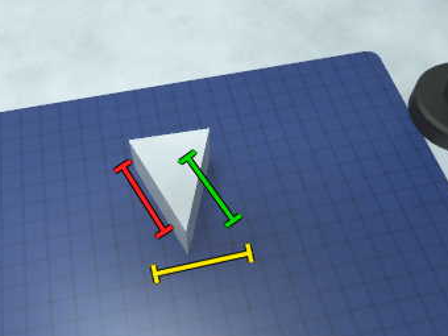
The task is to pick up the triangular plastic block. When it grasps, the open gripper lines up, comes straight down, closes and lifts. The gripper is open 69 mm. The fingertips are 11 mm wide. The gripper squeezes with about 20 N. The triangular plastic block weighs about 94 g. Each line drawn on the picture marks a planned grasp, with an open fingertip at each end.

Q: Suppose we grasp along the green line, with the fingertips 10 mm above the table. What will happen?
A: A finger hits the triangular plastic block on the way in.
